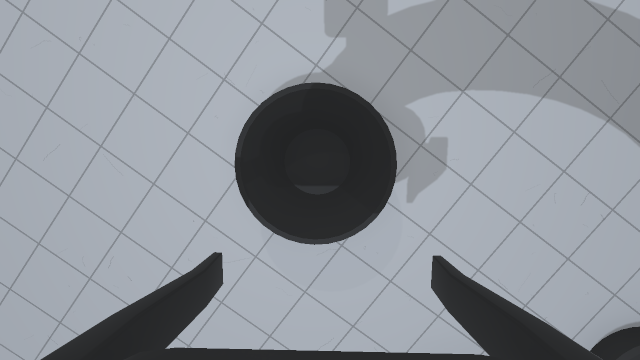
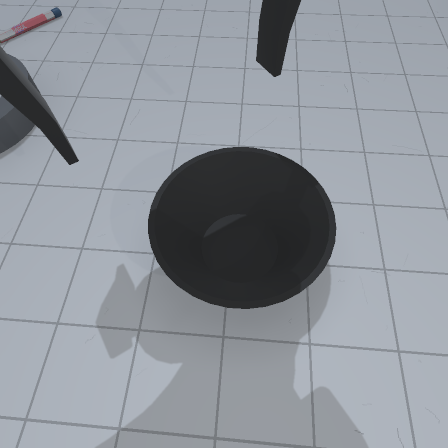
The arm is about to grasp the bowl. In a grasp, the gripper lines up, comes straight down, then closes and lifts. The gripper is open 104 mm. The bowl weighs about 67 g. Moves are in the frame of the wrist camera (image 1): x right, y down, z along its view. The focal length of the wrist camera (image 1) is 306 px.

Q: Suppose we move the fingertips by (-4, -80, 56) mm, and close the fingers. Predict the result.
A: It's held firmly, and lifts cleanly.
